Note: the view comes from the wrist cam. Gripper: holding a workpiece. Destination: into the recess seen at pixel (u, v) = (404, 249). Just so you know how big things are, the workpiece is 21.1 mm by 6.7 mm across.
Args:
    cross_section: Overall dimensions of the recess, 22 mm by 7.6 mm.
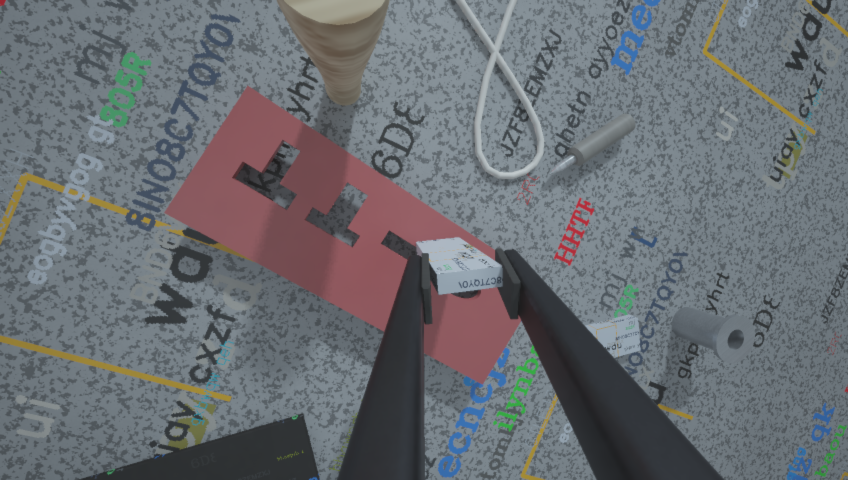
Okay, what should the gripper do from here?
Swing the workpiece's back end 4° right and 5° up in the image, pivoting on its leading end. Roll it 38° clockwise, as seen from its back end. Move the workpiece 16.2 mm left and 1.1 mm down in the image. Then push it straight in.
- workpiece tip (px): [438, 246]

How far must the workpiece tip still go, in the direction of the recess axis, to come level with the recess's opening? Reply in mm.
Hard to tell when looking along the axis: roughly 0 to 11 mm. A look from the side would help.
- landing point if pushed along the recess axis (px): [437, 246]
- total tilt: 6°
